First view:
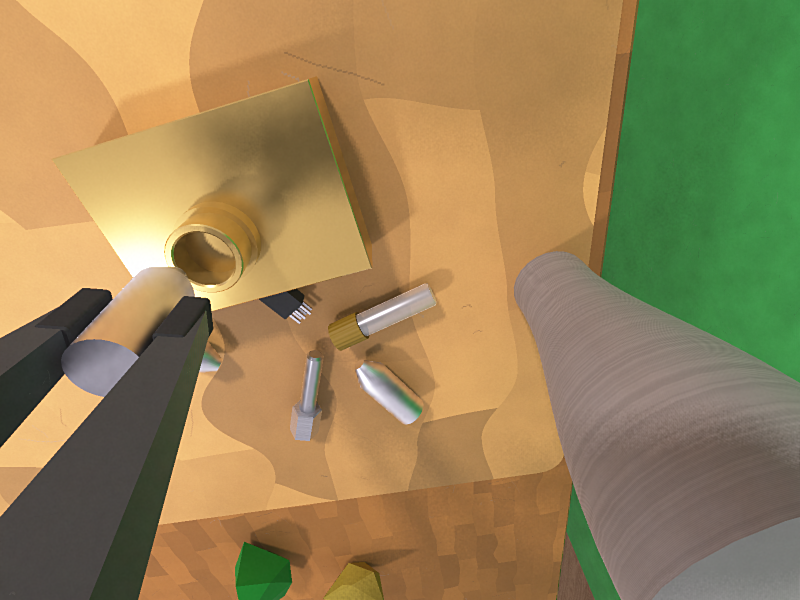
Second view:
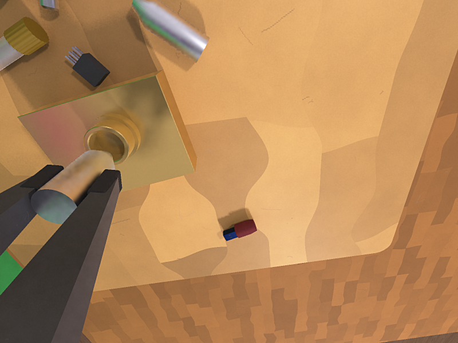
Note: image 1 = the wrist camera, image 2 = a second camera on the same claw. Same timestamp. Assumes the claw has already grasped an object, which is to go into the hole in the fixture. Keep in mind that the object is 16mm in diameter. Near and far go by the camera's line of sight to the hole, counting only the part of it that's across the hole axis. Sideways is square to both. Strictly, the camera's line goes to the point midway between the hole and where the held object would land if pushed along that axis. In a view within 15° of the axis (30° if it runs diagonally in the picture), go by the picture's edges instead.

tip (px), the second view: (106, 156)
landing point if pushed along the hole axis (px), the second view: (114, 147)
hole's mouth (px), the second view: (106, 147)
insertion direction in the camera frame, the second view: [-0.07, -0.51, 0.86]
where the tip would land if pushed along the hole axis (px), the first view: (190, 259)
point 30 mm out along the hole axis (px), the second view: (80, 175)
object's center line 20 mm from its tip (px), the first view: (148, 312)
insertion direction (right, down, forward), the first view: [-0.07, -0.51, 0.86]
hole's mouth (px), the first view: (204, 260)
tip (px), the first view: (176, 275)
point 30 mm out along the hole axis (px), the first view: (163, 309)
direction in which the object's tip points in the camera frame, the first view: [-0.12, -0.52, 0.85]

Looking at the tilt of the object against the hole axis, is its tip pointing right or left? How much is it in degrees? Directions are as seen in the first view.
3 degrees left

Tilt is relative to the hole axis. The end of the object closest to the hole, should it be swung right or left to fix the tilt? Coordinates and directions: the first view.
It should be swung right.

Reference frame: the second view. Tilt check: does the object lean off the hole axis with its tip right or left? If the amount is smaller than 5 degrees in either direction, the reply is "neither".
neither

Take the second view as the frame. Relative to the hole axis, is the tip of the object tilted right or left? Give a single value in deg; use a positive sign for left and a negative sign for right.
-3
